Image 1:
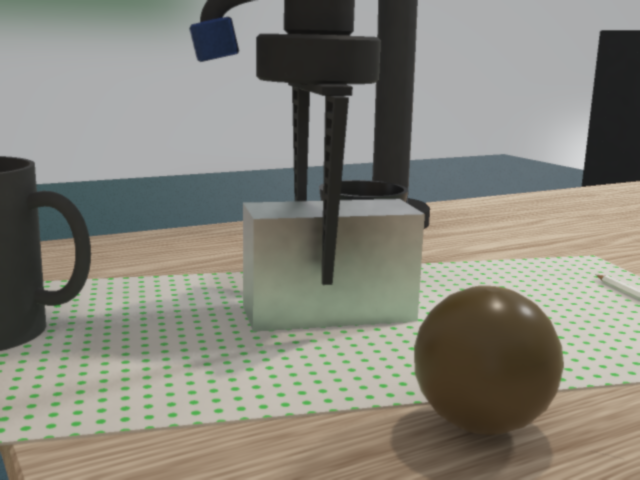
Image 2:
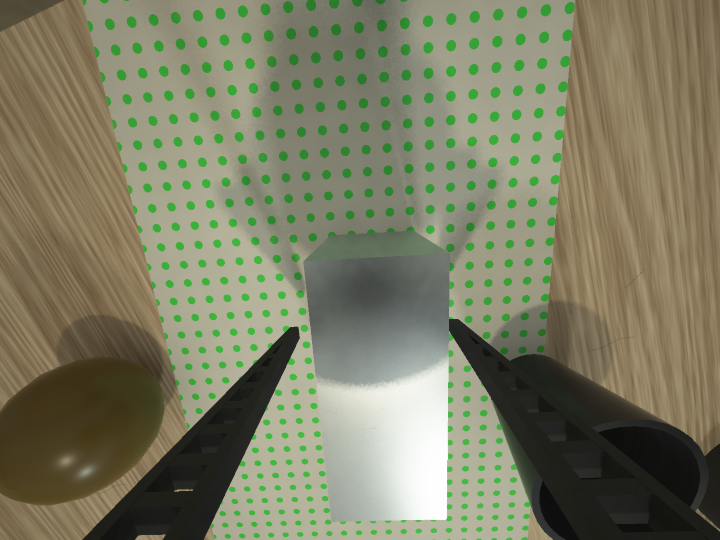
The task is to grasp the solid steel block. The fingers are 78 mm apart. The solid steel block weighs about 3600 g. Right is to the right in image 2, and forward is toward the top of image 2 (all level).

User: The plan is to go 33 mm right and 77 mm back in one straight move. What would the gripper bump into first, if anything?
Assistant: The solid steel block
